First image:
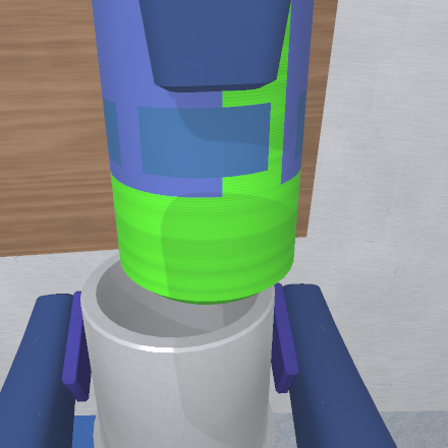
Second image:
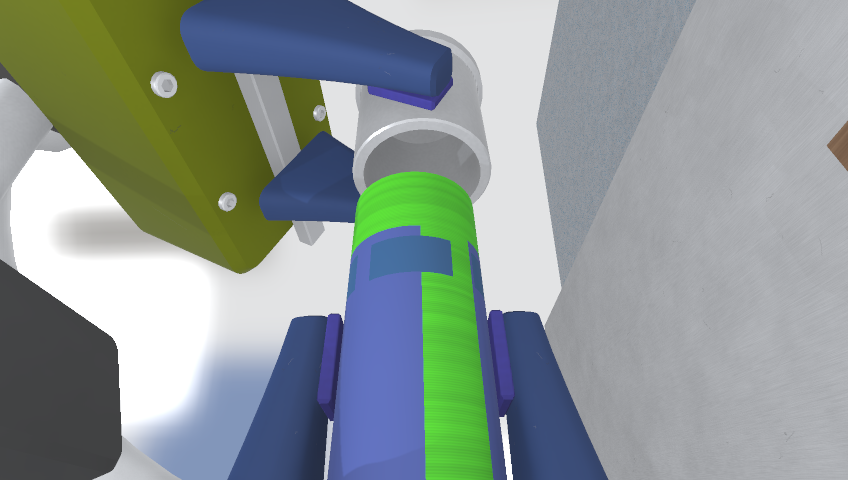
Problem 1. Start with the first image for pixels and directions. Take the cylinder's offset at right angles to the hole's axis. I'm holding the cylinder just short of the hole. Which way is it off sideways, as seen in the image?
Right.
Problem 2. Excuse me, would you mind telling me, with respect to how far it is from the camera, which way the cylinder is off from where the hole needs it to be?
Too near the camera
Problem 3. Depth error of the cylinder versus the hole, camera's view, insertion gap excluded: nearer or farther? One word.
nearer
